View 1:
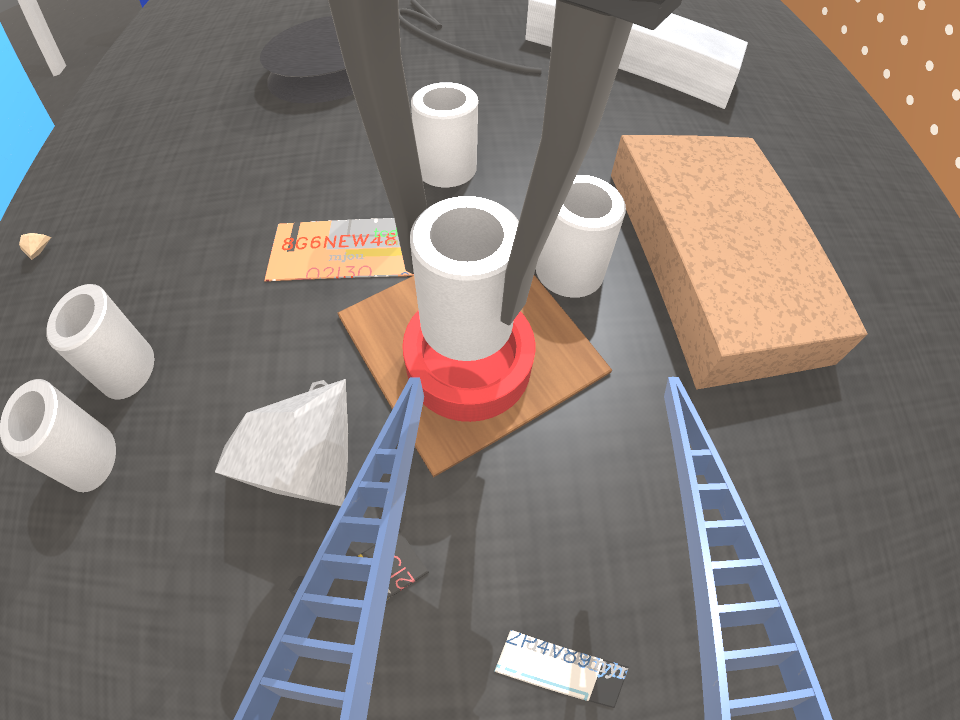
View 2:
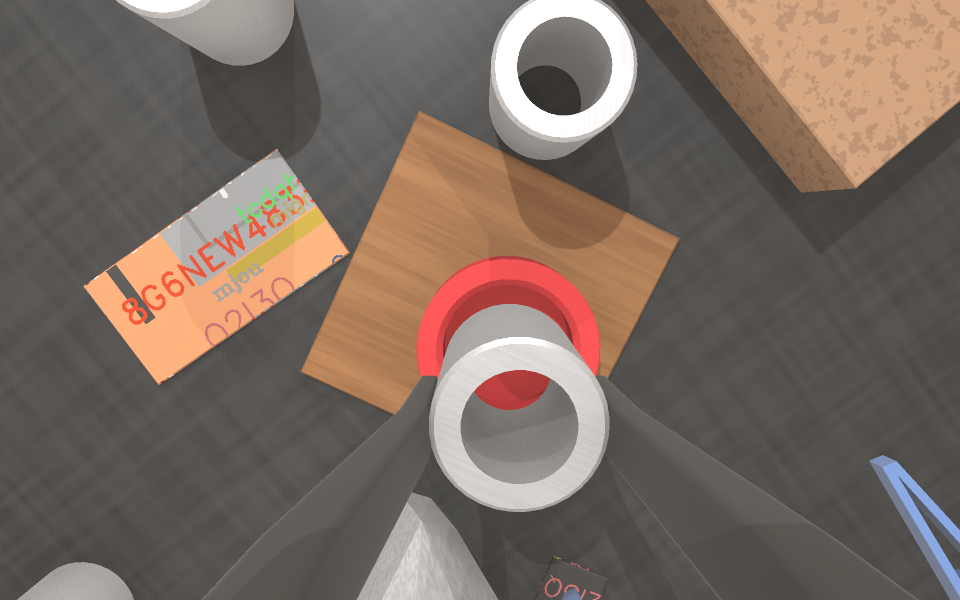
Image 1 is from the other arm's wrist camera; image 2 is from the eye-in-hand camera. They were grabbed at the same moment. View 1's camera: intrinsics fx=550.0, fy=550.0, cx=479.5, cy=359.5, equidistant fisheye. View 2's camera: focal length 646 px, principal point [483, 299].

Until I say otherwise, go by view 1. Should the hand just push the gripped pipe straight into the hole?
Yes. It's lined up and straight, so slide it straight in.
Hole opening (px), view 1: [469, 343]
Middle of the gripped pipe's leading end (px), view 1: [466, 320]
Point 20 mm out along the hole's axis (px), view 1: [469, 317]
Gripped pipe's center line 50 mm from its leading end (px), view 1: [466, 236]
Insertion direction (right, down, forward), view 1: [-0.02, 0.48, 0.87]
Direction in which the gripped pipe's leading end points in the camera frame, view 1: [-0.02, 0.49, 0.87]
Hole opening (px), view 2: [508, 351]
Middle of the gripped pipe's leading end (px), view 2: [509, 368]
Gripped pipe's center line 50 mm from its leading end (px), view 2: [519, 425]
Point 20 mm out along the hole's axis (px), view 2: [511, 366]
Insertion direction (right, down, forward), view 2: [0.00, -0.13, 0.99]
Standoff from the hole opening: 19 mm
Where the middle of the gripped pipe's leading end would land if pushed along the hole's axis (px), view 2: [506, 354]
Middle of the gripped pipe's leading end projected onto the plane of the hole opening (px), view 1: [466, 344]

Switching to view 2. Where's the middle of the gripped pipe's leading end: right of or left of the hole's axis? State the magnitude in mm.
Left, 1 mm

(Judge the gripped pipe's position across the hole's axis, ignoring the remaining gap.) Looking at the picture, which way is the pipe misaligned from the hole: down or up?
Down

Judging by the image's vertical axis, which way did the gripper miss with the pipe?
Down
